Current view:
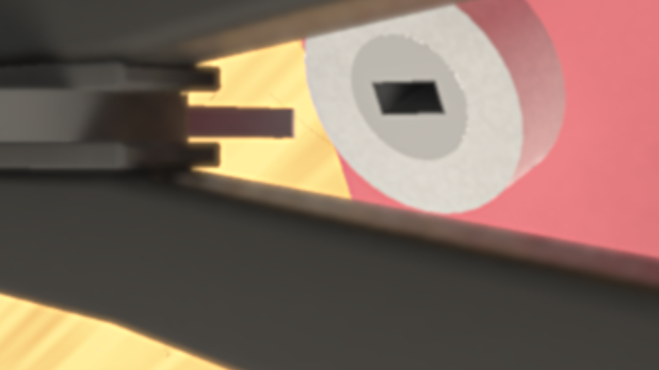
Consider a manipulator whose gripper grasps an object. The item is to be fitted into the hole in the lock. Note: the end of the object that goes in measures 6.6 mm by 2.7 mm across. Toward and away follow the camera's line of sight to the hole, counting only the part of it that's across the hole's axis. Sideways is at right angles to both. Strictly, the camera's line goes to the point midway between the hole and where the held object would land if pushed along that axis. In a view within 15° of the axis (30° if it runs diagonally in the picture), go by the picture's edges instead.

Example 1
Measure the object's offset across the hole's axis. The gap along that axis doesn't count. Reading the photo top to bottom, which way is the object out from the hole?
Toward the top

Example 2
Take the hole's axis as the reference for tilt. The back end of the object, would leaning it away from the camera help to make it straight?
Yes

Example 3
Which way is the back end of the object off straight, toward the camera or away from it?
Toward the camera, by 13.1°.

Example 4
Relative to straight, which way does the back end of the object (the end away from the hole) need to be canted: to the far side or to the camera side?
Far side

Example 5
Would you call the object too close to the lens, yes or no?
No

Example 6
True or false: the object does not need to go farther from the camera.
True

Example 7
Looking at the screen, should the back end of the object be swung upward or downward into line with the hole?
downward
